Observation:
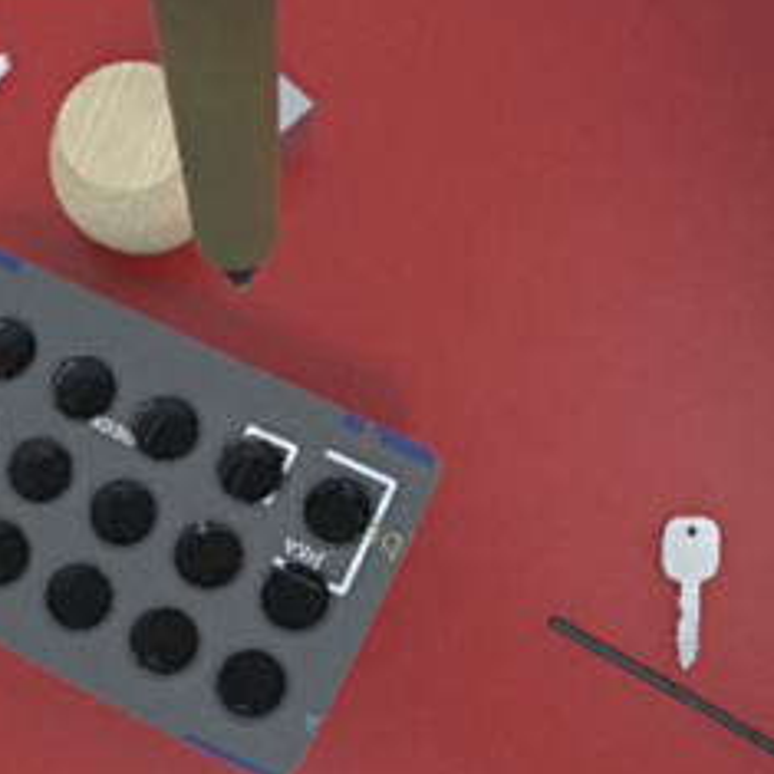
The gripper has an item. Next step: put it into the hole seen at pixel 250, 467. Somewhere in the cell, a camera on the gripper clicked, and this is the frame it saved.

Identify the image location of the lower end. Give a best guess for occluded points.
(241, 287)
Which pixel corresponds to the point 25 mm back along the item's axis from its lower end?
(237, 243)
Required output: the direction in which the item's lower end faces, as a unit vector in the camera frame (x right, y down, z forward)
[0.11, 0.34, 0.93]
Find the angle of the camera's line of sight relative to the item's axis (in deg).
20
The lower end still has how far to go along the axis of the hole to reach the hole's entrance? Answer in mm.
Can't tell exactly from nearly end-on: probably 45 to 74 mm. A side view would help.
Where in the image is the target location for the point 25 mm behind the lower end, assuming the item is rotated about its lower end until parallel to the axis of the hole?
(237, 248)
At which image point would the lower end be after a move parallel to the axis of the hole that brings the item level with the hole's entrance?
(248, 359)
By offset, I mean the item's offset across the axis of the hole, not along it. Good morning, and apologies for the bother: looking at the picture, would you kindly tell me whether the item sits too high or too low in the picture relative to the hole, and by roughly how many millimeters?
Too high, by 29.7 mm
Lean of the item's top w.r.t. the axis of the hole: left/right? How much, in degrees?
0°
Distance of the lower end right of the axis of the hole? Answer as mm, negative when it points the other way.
-0.1
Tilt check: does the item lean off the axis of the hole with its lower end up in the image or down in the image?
down
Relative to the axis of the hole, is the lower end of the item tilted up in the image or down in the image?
down
